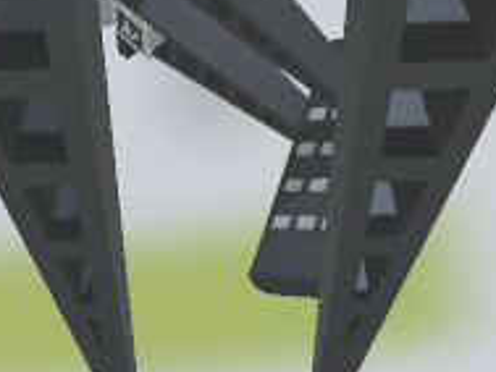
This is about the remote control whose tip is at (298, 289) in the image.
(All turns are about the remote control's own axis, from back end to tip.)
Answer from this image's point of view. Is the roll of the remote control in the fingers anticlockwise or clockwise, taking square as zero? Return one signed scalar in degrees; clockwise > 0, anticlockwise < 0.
-32

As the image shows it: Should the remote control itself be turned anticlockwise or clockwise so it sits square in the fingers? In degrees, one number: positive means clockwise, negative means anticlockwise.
+32

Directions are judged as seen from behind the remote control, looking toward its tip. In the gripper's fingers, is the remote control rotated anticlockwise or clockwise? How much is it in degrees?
clockwise, 32°
